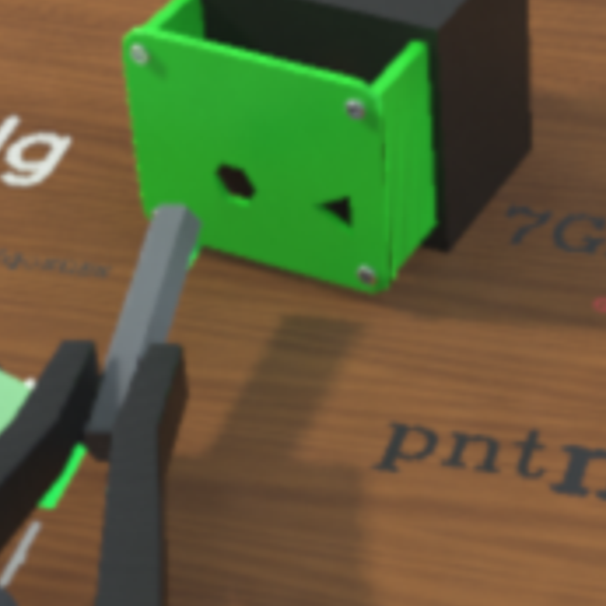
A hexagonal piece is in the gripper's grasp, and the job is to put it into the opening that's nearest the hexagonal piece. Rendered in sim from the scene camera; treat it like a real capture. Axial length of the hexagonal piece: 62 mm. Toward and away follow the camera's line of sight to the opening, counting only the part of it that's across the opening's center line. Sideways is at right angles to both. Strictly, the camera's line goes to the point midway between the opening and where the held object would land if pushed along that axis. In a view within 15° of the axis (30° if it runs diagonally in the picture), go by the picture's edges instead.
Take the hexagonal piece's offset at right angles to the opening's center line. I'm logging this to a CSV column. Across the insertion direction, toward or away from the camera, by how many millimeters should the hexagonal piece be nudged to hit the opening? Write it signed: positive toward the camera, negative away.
2.9
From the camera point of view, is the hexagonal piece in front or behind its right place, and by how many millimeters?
Behind, 2.9 mm
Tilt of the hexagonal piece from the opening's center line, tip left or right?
Left
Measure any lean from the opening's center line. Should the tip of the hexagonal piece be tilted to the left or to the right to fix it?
The tip should be tilted to the right.
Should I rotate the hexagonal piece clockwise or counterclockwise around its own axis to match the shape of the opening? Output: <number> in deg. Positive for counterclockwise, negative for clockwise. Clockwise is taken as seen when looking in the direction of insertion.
-1
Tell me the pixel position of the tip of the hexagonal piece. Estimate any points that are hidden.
(177, 220)
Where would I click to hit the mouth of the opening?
(234, 184)
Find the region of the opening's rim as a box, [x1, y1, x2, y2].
[212, 163, 255, 205]
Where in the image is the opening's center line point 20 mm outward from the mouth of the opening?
(184, 236)
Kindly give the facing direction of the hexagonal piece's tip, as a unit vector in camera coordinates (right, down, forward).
[0.12, -0.64, 0.76]
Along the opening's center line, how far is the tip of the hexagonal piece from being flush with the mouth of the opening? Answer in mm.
15.7 mm
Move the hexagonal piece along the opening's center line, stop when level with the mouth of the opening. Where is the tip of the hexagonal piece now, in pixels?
(216, 179)
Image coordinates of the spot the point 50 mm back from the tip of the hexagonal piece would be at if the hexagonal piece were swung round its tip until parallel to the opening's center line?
(40, 361)
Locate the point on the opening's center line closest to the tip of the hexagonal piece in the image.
(195, 224)
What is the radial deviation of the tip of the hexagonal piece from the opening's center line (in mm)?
4.5 mm
